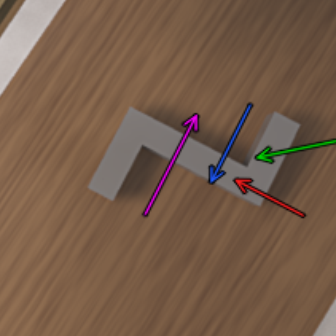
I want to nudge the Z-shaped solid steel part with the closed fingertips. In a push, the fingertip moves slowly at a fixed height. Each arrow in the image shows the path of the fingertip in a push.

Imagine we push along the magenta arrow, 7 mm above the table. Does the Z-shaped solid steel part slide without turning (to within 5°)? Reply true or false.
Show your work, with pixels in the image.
The push goes from (145, 214) to (196, 116).
In the image, it goes mostly up.
The center of mass is at (192, 156).
The push's line passes left of the center of mass.
Pushing up, left of the center of mass, turns it clockwise.
Answer: false
